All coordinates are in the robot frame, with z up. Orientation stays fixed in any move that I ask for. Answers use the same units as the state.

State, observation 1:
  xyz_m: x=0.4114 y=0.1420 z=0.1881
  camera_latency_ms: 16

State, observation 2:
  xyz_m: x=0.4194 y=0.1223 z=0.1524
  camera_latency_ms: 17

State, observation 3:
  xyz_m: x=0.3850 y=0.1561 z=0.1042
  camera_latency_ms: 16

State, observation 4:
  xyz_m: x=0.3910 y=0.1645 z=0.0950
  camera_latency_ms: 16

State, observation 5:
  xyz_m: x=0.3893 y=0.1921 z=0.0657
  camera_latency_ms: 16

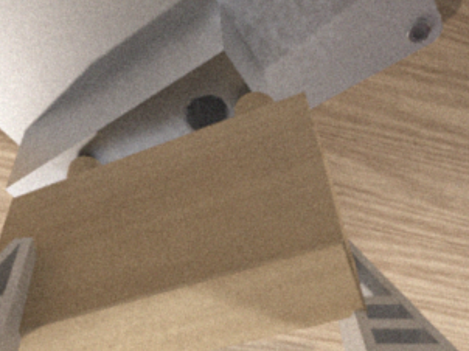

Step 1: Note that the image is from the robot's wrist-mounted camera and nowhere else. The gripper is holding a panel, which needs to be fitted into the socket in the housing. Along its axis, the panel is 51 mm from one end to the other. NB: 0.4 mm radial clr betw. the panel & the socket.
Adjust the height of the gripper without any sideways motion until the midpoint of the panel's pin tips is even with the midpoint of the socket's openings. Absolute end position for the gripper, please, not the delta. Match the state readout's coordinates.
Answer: x=0.3893 y=0.1921 z=0.0638
